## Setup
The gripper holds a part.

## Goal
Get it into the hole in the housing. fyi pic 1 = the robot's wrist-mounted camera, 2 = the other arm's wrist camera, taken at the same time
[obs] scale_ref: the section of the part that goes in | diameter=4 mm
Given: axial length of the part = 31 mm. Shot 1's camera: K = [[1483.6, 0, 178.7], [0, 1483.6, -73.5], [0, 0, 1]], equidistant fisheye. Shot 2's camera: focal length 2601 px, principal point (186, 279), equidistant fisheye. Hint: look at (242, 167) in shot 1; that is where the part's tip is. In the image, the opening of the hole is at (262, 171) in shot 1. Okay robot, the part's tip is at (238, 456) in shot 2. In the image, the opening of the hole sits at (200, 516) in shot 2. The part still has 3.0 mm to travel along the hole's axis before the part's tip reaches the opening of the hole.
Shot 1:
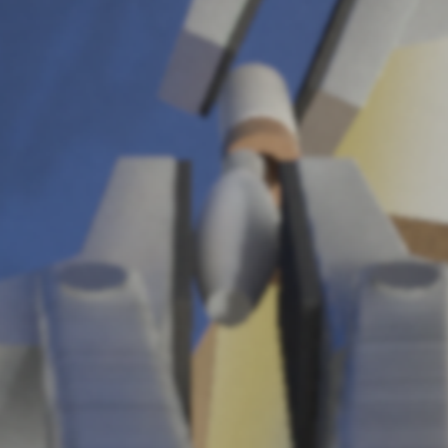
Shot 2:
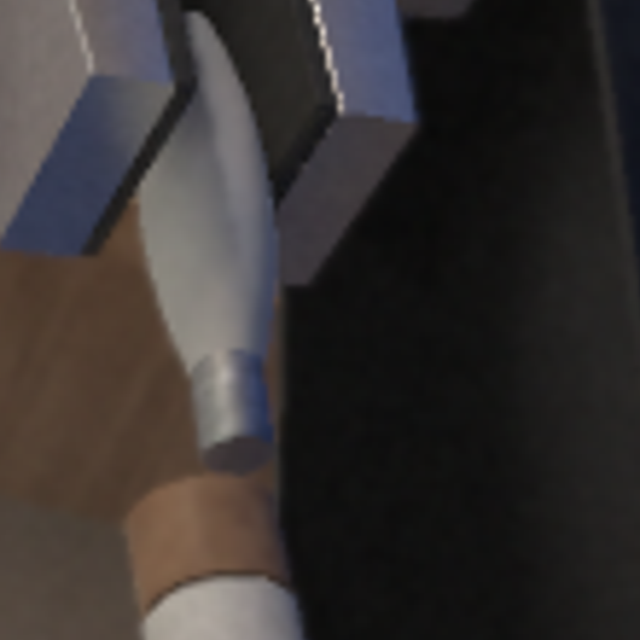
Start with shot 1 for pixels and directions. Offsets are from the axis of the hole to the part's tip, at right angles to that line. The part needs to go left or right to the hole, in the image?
Right

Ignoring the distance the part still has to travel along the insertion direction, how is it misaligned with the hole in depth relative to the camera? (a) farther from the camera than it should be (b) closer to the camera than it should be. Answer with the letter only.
b

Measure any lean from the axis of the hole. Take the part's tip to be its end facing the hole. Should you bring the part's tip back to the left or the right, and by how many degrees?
The left, 4°

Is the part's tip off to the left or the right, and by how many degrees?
The right, 4°
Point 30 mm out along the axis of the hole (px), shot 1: (279, 304)
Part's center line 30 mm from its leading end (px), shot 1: (230, 302)
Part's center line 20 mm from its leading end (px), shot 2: (201, 170)
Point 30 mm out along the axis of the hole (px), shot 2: (118, 89)
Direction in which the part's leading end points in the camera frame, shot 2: [0.10, 0.79, -0.61]
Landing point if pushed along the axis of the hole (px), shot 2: (247, 502)
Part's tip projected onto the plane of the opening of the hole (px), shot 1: (241, 156)
